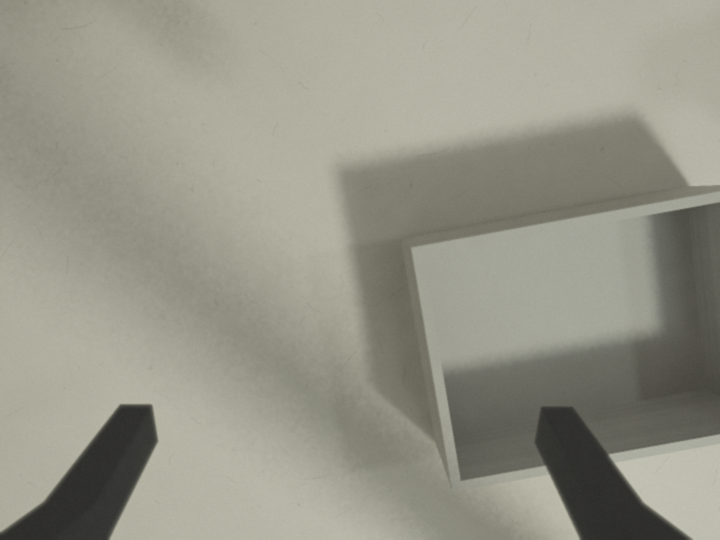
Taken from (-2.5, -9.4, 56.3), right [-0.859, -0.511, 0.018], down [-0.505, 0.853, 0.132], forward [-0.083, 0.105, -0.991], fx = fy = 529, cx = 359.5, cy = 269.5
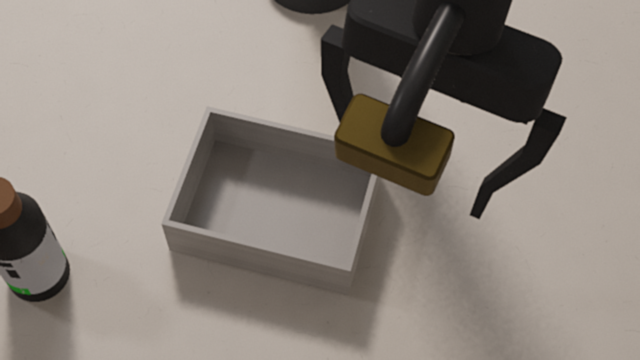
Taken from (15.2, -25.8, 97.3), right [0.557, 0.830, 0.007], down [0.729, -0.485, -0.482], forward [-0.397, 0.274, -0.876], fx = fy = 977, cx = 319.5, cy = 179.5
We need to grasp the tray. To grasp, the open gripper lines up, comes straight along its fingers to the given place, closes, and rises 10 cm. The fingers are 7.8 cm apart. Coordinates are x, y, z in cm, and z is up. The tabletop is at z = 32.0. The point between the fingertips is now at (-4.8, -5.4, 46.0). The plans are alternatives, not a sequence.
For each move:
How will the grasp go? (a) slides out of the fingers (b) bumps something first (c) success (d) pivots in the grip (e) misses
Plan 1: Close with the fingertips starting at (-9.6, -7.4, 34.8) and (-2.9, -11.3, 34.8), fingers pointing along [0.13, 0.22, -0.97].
c
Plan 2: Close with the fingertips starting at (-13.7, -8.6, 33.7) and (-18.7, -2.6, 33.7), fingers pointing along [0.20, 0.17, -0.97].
c
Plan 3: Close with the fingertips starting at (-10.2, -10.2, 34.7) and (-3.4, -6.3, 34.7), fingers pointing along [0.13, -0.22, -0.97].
c
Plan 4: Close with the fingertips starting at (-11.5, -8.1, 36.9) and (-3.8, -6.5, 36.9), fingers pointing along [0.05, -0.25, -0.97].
e
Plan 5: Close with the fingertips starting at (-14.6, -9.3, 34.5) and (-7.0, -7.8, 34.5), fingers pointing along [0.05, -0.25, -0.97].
b
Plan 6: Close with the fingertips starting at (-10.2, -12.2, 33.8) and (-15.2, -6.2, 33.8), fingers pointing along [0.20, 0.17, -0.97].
b
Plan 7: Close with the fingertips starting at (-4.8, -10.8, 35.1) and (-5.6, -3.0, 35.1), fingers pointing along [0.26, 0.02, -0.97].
a
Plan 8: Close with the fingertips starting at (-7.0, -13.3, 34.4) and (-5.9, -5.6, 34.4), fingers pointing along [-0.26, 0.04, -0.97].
a
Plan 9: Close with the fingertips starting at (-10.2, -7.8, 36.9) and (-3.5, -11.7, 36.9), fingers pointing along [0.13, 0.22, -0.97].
e
